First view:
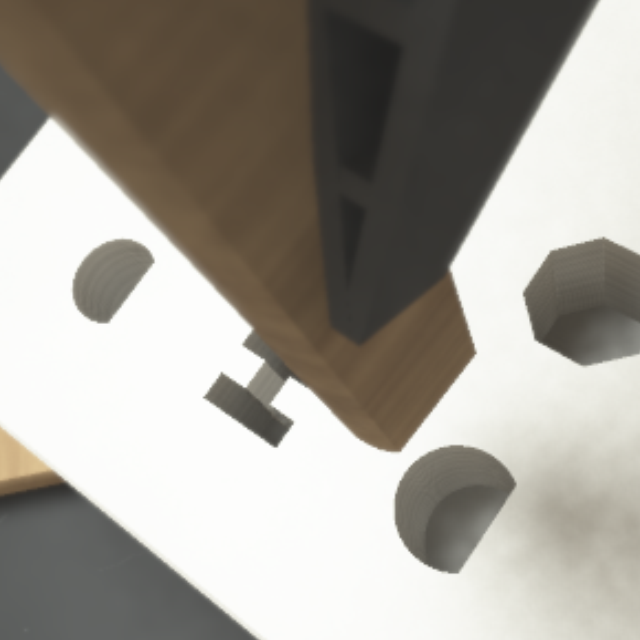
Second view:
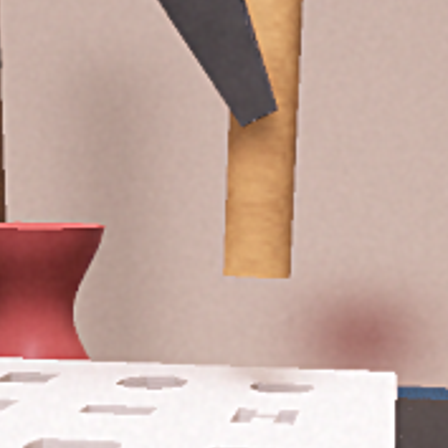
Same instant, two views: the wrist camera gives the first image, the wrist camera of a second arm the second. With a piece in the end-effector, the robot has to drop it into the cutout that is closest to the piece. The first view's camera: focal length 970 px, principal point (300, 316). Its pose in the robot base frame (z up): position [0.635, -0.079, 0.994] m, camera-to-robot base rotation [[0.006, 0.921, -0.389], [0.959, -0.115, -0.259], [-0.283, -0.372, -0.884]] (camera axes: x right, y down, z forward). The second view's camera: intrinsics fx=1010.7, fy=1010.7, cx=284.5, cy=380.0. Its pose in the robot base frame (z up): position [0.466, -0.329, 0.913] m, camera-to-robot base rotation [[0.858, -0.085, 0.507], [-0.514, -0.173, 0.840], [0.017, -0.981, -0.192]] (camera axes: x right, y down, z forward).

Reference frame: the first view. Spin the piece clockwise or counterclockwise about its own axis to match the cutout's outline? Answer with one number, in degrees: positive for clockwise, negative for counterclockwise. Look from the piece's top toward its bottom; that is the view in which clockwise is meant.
-4
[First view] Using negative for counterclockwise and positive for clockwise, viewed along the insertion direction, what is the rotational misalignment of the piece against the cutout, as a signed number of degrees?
+4°
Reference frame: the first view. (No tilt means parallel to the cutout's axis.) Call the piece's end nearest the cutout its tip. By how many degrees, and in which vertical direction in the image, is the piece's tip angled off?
3° up
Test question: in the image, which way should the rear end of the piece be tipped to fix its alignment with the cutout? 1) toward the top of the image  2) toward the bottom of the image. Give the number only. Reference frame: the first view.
1
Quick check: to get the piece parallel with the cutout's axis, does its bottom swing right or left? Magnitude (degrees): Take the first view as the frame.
2 degrees right
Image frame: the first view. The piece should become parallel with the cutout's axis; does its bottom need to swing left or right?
Right
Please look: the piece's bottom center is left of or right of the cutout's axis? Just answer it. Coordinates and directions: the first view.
Left
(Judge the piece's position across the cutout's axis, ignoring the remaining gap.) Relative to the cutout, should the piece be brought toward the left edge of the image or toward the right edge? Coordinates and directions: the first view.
It should be brought toward the right edge.
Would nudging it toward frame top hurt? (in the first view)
Yes
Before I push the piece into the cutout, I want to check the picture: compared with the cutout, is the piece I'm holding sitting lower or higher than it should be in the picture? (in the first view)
higher
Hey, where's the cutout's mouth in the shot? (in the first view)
(456, 507)
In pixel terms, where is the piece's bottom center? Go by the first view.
(404, 377)
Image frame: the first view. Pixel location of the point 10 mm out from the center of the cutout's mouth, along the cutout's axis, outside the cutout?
(445, 492)
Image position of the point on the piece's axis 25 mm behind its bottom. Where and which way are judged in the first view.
(360, 304)
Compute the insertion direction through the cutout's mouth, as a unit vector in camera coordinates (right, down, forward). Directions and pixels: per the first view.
[0.28, 0.37, 0.88]
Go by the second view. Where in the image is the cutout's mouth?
(282, 387)
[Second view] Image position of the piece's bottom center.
(256, 276)
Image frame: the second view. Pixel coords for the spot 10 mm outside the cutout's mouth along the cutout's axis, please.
(282, 351)
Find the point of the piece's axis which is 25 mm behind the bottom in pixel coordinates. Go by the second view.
(260, 179)
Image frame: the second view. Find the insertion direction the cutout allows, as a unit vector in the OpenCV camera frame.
[-0.02, 0.98, 0.19]
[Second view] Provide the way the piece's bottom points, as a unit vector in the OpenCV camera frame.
[-0.05, 0.99, 0.14]
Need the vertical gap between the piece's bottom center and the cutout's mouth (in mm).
31
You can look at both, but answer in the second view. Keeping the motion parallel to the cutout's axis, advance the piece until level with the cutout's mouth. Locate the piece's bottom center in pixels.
(255, 391)
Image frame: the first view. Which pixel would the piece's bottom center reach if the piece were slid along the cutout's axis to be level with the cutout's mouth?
(444, 445)
